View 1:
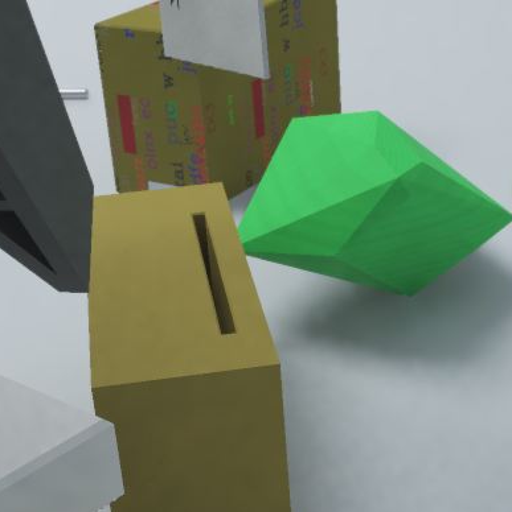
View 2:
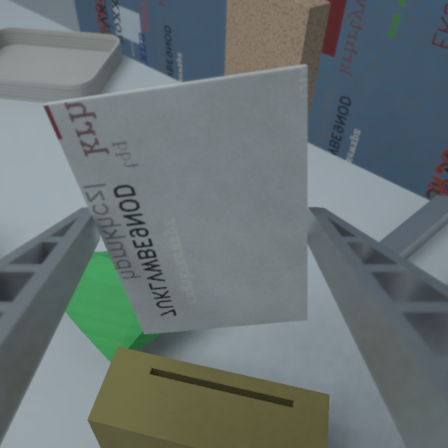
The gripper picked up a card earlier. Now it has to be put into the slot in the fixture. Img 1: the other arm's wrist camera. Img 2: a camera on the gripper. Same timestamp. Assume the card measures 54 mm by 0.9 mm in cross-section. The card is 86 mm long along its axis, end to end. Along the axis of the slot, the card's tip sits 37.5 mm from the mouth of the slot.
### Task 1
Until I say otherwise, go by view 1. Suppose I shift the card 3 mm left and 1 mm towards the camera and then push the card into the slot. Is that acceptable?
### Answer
Not yet. Tilt the card's rear end 9.3 degrees towards the camera, pivoting on its tip. Turn it 13.5 degrees clockwise, as seen from its rear end. Then make that move, and push it straight in.
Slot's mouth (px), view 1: [212, 266]
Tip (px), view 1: [211, 66]
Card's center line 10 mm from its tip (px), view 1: [205, 6]
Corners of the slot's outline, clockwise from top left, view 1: [192, 213], [204, 212], [236, 331], [221, 333]
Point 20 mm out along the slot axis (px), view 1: [202, 165]
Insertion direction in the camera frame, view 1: [0.05, 0.87, 0.49]
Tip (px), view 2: [224, 326]
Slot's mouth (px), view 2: [220, 386]
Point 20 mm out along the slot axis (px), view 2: [221, 361]
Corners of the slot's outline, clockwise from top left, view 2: [152, 367], [293, 400], [293, 407], [150, 373]
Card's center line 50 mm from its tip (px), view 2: [199, 215]
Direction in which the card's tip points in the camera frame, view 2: [0.16, 0.73, 0.67]
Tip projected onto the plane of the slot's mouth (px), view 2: [221, 378]
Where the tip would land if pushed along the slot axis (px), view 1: [229, 263]
